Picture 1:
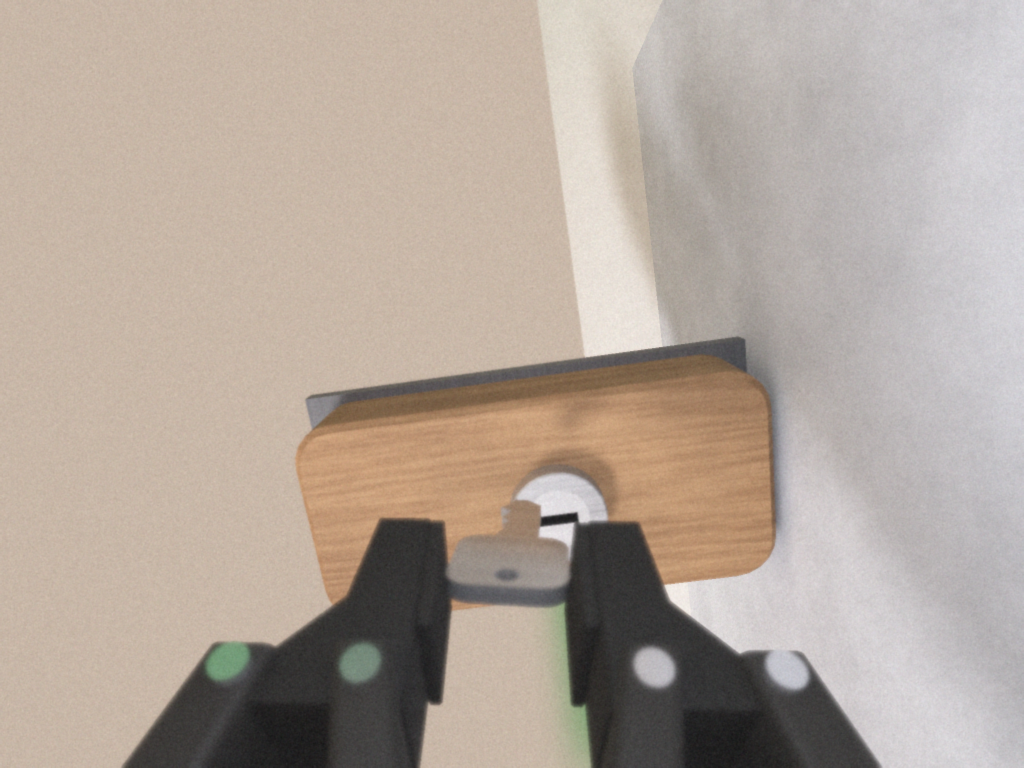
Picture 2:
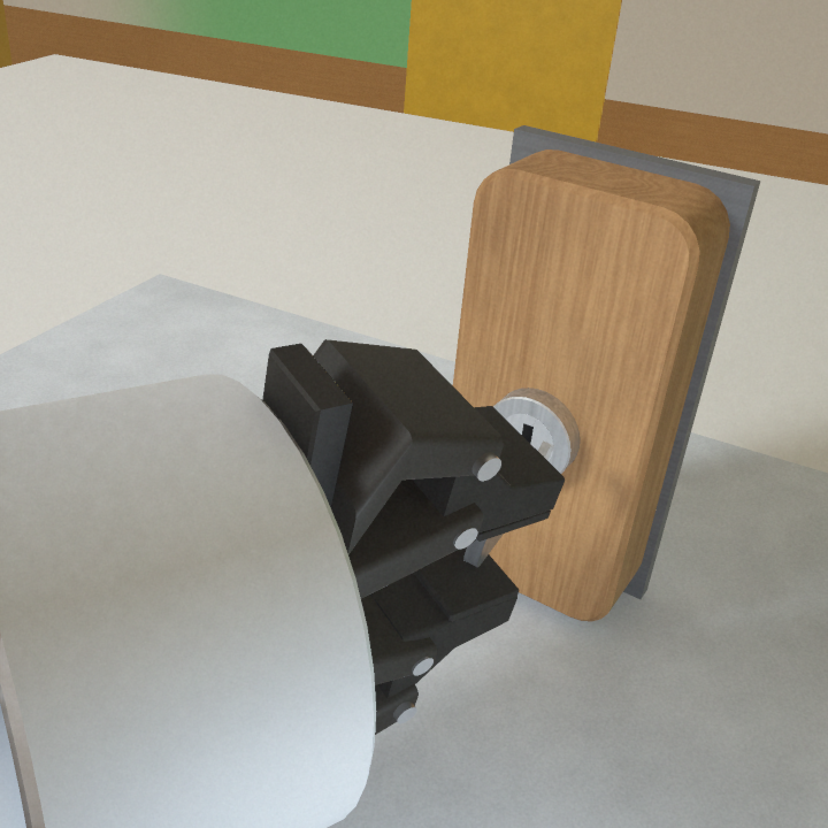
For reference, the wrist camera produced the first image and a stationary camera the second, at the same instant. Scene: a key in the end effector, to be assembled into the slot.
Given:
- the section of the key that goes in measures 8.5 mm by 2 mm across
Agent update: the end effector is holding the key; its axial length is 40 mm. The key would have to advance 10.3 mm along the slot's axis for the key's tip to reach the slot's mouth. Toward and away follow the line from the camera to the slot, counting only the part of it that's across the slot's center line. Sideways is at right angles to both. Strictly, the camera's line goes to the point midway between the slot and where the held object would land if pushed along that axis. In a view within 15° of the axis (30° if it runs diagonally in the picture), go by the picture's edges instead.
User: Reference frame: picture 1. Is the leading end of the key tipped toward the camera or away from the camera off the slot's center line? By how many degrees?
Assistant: away, 6°
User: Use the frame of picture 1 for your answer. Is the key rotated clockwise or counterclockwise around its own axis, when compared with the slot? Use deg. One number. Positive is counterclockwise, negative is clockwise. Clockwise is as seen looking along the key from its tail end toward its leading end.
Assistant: -9
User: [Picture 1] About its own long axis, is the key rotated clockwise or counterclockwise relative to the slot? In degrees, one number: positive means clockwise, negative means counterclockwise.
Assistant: 9
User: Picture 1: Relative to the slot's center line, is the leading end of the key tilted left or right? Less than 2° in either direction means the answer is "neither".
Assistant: right
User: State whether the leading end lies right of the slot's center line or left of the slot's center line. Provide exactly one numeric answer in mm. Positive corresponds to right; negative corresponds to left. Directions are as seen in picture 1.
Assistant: -7.9
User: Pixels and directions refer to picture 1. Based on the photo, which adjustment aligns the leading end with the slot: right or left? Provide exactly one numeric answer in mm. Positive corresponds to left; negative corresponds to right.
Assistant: -7.9
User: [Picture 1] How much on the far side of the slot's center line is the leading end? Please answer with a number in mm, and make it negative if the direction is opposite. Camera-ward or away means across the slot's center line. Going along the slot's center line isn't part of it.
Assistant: -9.5
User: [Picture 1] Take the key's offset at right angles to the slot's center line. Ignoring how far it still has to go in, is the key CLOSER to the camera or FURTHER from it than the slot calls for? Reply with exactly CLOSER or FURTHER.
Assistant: CLOSER
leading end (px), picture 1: [521, 504]
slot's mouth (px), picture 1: [558, 519]
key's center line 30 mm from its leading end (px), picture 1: [510, 566]
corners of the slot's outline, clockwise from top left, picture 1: [538, 516], [577, 511], [579, 522], [539, 527]
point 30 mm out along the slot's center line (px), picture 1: [570, 593]
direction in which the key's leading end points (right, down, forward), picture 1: [0.08, -0.15, 0.99]
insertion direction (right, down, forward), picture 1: [0.01, -0.24, 0.97]
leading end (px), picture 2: [548, 448]
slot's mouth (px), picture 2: [526, 441]
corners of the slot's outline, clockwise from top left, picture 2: [523, 423], [533, 426], [528, 458], [518, 454]
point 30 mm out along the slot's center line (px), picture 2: [463, 500]
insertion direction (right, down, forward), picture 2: [0.54, -0.41, 0.74]
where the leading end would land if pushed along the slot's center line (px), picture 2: [567, 428]
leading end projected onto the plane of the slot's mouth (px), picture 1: [521, 485]
